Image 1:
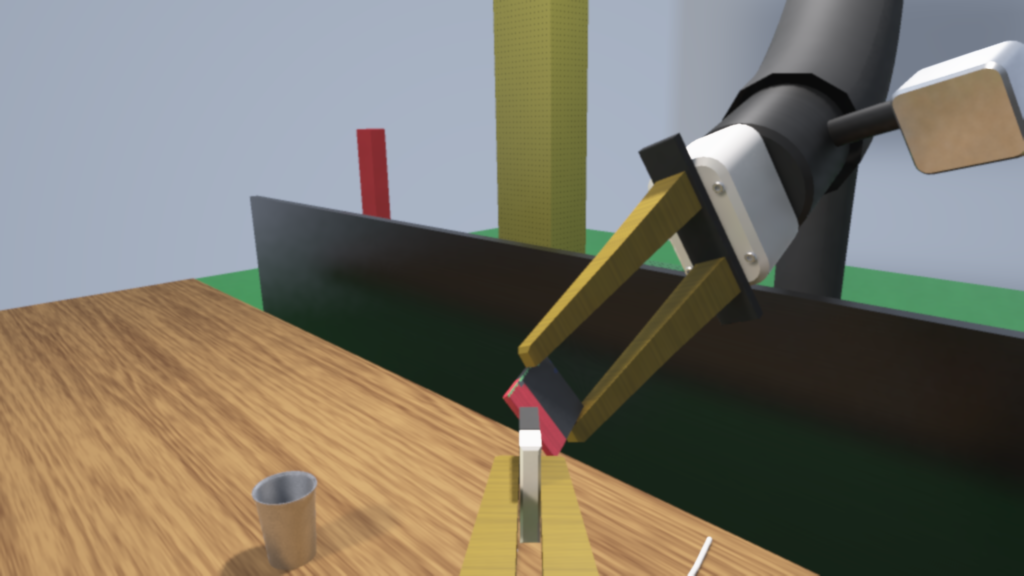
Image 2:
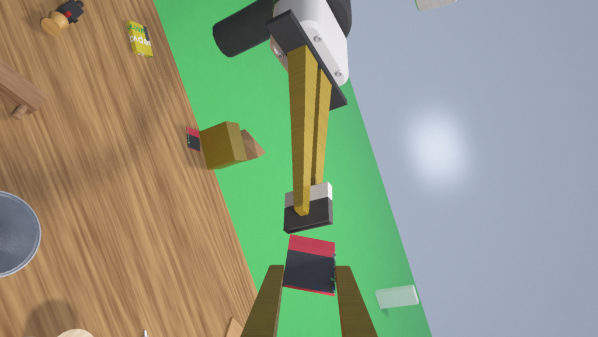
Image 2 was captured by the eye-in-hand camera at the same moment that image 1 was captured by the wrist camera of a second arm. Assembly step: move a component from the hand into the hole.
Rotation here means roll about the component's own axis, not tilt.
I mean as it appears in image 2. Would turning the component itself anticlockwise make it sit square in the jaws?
yes
